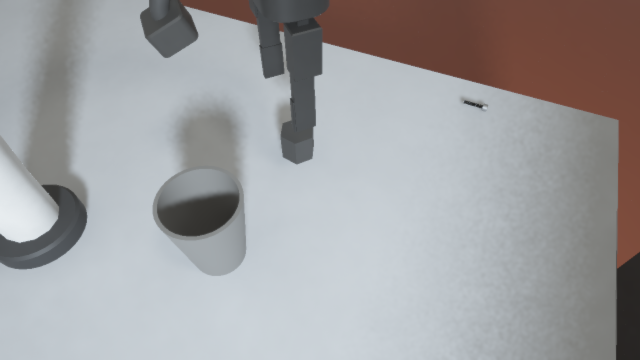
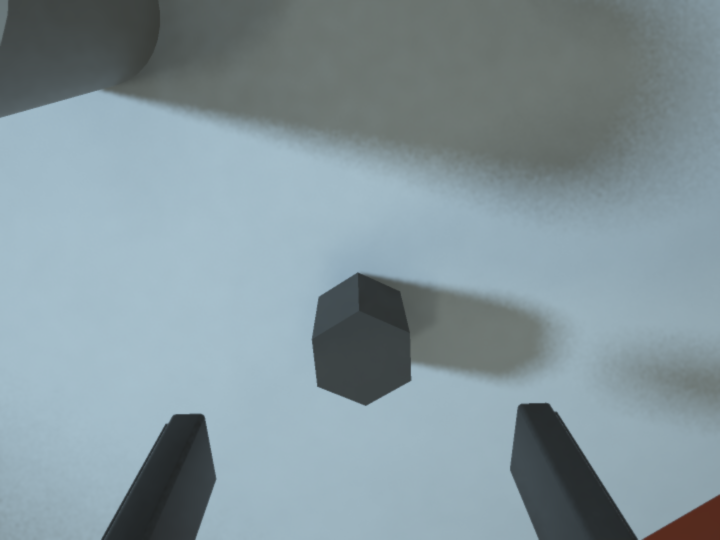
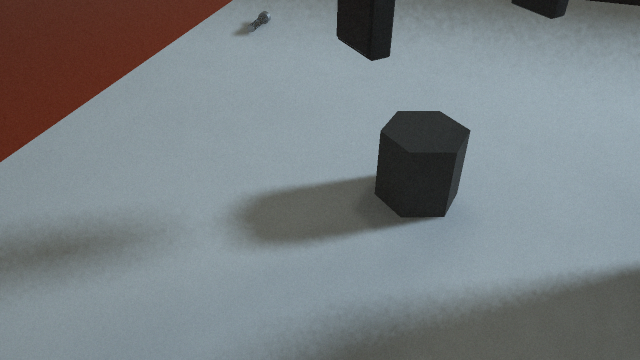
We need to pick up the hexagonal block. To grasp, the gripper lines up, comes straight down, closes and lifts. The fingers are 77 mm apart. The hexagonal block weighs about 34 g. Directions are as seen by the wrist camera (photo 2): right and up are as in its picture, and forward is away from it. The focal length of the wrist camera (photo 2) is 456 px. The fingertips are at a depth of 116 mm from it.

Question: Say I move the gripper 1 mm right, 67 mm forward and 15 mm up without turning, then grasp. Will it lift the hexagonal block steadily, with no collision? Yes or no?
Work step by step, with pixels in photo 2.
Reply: Open fingertips: [267, 345] and [458, 340]
Their height above the table: 18 mm
Way in: clear.
The fingers overlap it by 18 mm from their tips.
Width at the pads: 35 mm
Once gripped, the pads press on it head-on.
Weight: about 34 g
Center of mass: [361, 335], 4 mm horizontally from the middle of where it's gripped
The pads can hold that.
Answer: Yes

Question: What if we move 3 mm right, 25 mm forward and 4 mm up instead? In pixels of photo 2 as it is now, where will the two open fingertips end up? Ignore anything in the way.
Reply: [248, 403] and [496, 396]

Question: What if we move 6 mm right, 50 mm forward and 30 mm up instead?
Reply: [271, 311] and [482, 304]

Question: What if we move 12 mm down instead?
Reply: [211, 494] and [512, 485]

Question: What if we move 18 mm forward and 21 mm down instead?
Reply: [231, 496] and [492, 488]

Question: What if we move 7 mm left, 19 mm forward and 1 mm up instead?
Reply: [208, 419] and [467, 411]

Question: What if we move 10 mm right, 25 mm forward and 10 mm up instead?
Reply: [271, 384] and [518, 376]
